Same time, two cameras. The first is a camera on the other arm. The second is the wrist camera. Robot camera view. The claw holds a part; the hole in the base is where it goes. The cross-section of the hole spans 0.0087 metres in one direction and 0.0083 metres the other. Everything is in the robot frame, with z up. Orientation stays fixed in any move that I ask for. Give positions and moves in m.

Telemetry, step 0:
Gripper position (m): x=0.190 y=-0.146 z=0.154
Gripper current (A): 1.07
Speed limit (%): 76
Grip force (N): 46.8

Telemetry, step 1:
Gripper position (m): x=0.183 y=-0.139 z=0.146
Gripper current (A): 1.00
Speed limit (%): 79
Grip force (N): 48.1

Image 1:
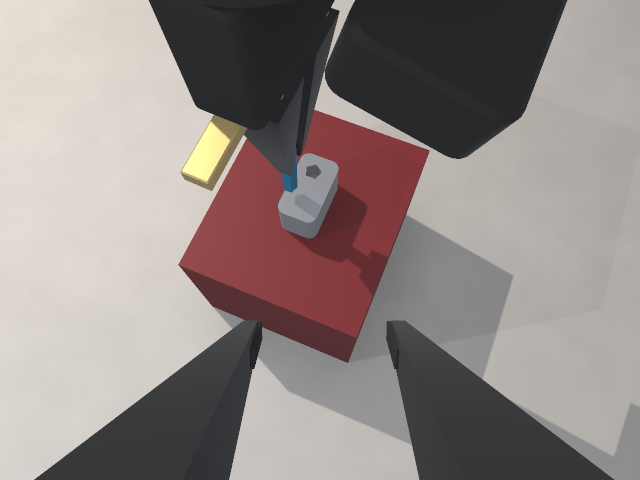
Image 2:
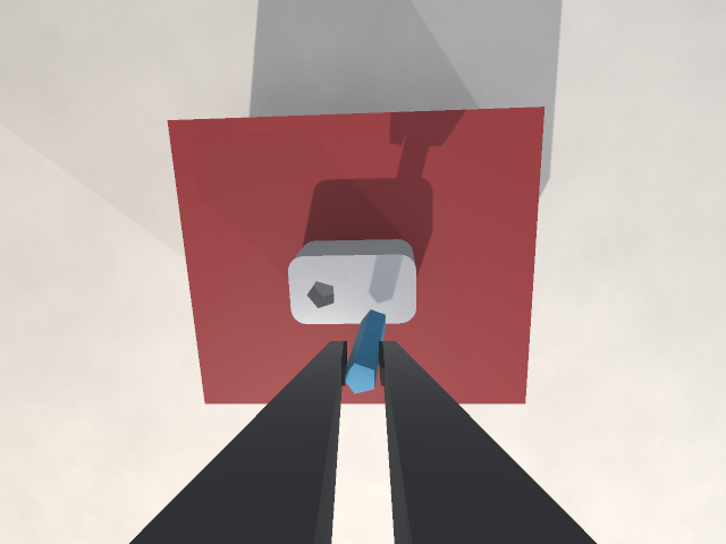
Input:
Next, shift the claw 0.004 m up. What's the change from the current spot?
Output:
x=0.000 y=0.000 z=0.004

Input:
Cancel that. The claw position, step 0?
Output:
x=0.190 y=-0.146 z=0.154
